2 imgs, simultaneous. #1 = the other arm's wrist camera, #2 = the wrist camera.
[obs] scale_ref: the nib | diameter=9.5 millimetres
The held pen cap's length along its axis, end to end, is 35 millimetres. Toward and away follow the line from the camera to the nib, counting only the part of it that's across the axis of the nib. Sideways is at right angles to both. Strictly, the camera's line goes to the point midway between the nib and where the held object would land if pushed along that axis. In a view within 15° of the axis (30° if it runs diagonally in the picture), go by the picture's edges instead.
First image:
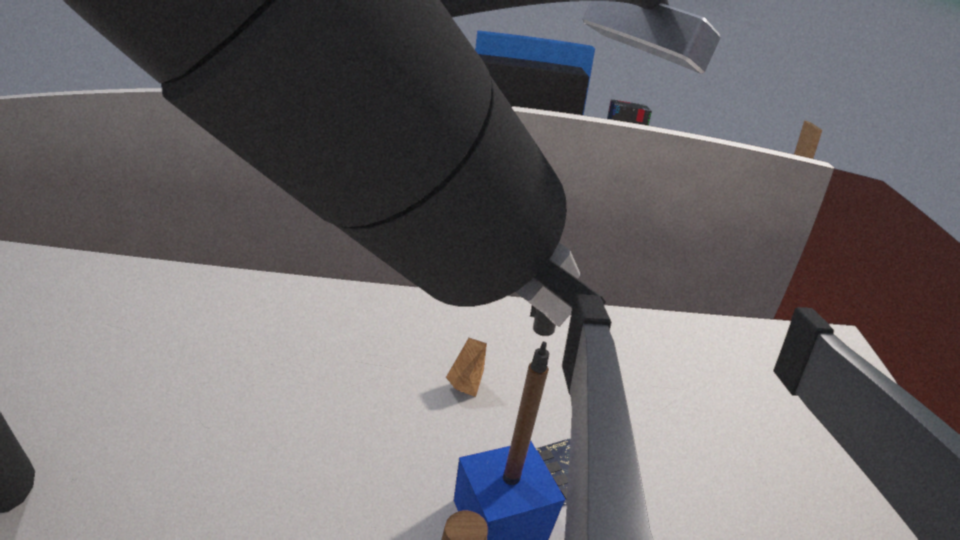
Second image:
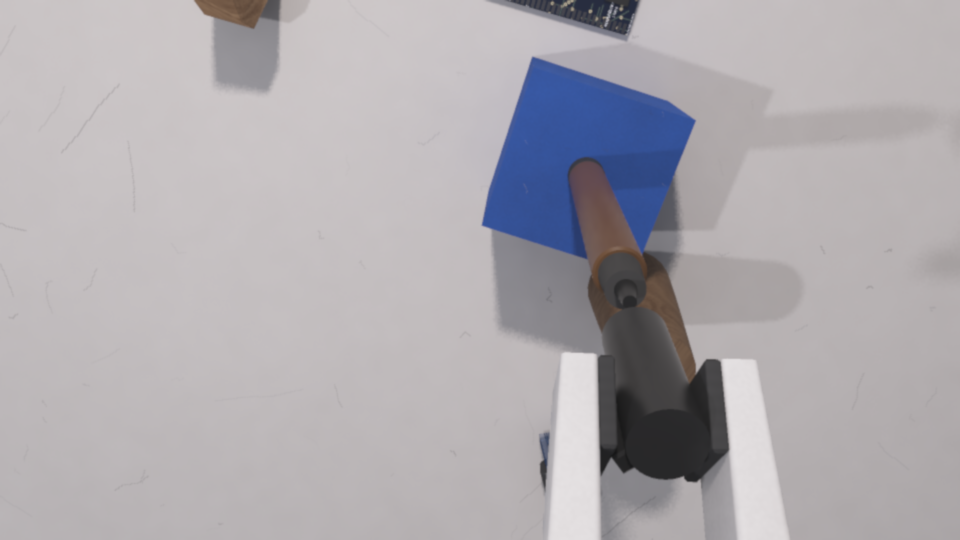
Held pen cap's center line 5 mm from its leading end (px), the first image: (545, 322)

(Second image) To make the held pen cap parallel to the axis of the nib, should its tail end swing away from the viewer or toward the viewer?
Toward
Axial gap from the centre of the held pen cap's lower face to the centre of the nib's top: 10 mm
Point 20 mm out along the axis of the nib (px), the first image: (551, 313)
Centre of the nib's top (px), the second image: (629, 302)
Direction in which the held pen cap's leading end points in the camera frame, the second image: [0.05, -0.38, 0.92]
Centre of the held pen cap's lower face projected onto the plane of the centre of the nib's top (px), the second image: (627, 315)
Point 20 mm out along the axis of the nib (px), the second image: (643, 342)
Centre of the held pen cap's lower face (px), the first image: (543, 329)
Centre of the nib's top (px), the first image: (544, 342)
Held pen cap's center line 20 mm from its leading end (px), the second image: (651, 391)
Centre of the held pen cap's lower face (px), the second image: (634, 336)

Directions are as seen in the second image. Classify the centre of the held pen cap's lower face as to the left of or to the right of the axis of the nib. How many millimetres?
1 mm left

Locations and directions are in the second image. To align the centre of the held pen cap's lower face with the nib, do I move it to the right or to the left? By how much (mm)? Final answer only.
1 mm right

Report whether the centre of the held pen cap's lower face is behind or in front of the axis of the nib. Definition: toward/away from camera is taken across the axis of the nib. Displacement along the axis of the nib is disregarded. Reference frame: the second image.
Behind

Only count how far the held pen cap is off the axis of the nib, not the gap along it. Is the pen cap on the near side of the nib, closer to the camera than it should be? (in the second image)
No
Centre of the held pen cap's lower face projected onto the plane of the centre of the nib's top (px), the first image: (540, 344)
